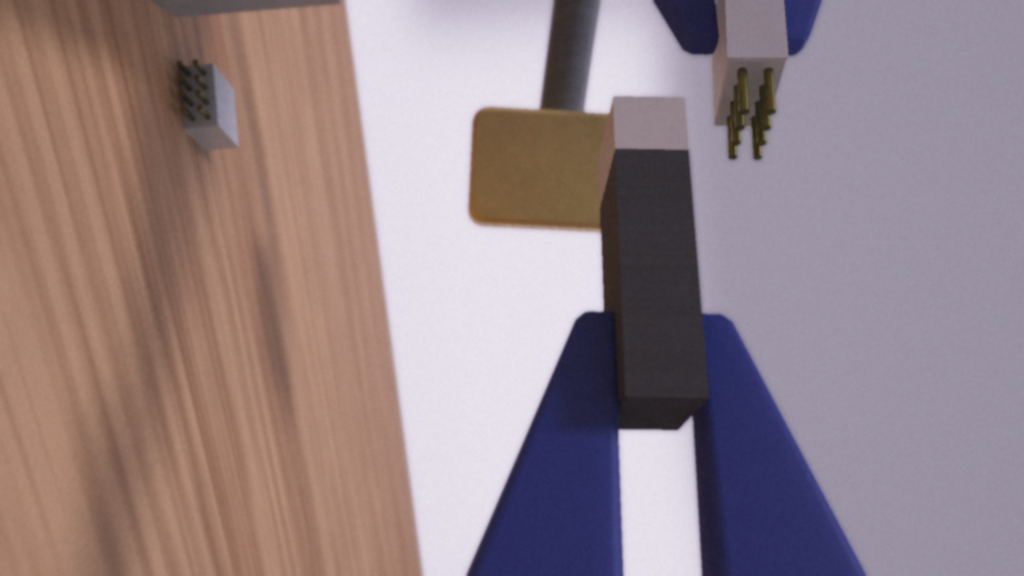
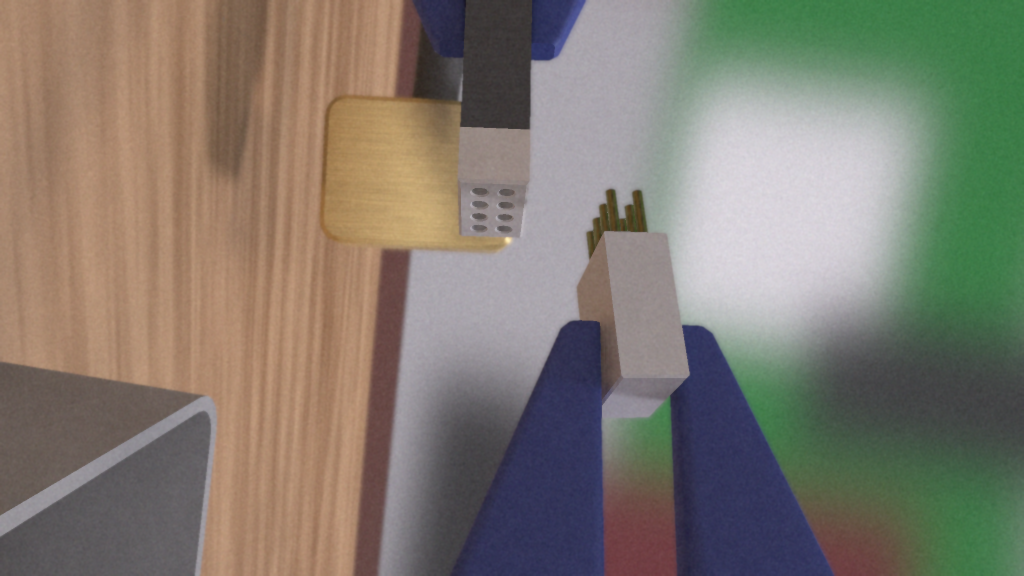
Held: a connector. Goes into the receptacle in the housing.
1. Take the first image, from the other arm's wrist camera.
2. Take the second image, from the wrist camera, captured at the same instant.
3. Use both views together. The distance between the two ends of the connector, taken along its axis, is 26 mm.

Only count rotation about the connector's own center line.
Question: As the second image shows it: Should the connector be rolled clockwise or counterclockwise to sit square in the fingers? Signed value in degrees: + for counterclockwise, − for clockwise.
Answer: 6
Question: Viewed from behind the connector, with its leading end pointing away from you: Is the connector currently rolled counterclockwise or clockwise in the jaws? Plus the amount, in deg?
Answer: Clockwise, 6 deg
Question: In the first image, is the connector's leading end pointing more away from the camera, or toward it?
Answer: Toward
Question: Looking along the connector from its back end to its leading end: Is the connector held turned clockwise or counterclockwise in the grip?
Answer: Clockwise
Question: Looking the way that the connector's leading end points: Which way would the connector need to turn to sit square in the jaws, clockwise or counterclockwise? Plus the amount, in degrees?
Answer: Counterclockwise, 6 deg
